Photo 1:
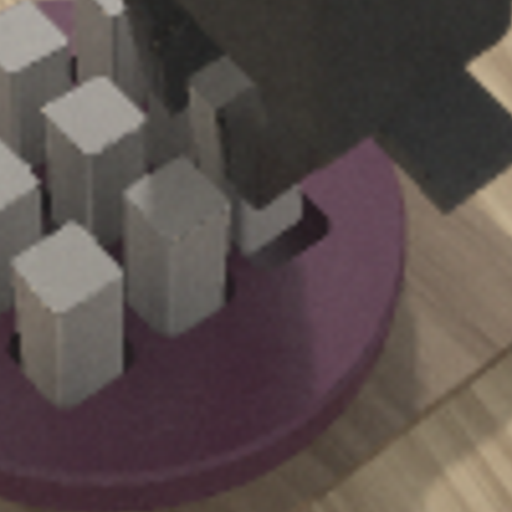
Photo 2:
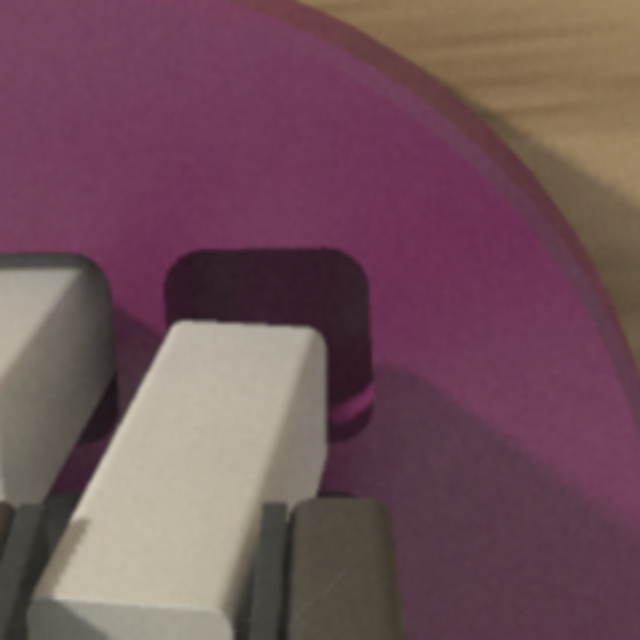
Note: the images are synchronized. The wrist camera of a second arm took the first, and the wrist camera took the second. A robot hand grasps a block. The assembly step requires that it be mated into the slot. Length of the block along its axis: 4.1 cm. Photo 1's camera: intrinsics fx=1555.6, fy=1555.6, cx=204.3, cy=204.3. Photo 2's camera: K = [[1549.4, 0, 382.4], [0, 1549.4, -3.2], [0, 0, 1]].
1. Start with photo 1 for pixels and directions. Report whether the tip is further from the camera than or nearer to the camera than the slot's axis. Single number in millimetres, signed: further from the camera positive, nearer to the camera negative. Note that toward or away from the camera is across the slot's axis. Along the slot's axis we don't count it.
-1.3
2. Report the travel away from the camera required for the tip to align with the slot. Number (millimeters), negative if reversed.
1.3
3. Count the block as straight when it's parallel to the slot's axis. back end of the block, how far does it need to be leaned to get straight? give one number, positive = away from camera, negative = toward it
+1.6°
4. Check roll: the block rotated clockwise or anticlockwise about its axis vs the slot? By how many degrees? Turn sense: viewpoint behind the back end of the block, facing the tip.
clockwise, 2.6 degrees
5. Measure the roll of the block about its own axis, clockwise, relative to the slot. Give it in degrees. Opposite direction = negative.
2.6
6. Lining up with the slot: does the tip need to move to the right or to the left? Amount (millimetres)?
right, 3.6 mm
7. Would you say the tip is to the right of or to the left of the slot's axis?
left
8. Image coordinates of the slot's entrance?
(270, 220)
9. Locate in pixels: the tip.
(253, 213)
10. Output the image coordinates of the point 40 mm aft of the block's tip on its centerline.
(241, 88)
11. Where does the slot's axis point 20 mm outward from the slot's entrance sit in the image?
(277, 160)
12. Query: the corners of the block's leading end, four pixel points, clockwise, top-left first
(201, 209), (259, 171), (305, 217), (246, 256)
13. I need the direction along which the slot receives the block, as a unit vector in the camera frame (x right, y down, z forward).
[-0.04, 0.59, 0.81]
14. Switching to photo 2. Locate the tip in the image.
(248, 394)
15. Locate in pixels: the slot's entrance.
(268, 346)
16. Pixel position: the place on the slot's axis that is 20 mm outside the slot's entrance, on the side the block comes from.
(238, 437)
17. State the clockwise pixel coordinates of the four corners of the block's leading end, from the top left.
(169, 319), (324, 328), (326, 468), (175, 458)
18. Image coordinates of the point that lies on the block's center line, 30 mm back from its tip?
(171, 591)
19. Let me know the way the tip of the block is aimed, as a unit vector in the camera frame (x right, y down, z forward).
[0.12, -0.27, 0.96]
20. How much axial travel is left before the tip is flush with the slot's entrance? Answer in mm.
3.4 mm
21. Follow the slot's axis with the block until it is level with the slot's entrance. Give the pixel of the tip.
(253, 380)
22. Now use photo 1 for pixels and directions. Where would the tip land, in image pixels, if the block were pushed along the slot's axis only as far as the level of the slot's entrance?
(252, 223)
